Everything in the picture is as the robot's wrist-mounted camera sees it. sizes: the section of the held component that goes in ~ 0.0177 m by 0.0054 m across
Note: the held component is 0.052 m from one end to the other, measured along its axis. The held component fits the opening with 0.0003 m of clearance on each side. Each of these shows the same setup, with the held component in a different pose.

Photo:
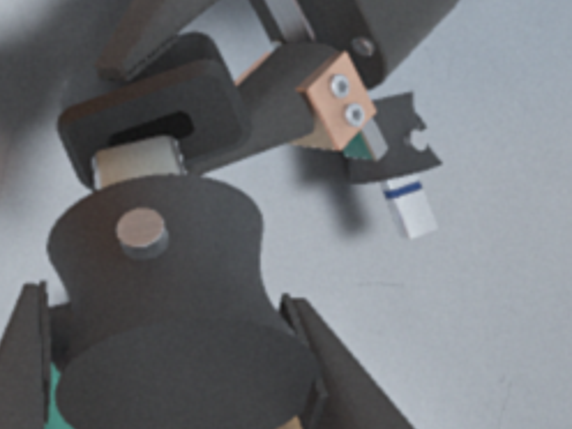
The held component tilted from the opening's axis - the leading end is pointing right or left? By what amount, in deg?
left, 4 deg
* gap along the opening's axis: 2.7 mm

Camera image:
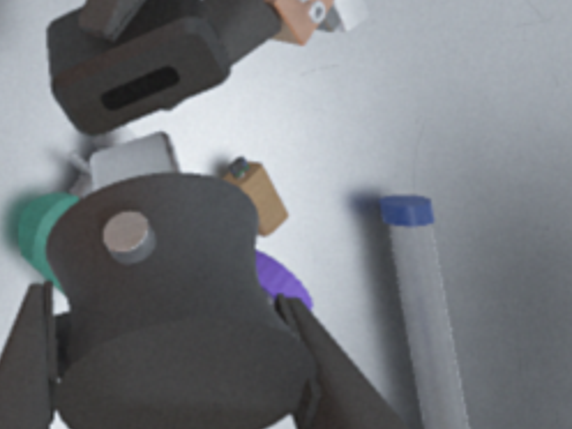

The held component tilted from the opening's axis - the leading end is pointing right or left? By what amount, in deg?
0 deg
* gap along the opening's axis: 15.5 mm
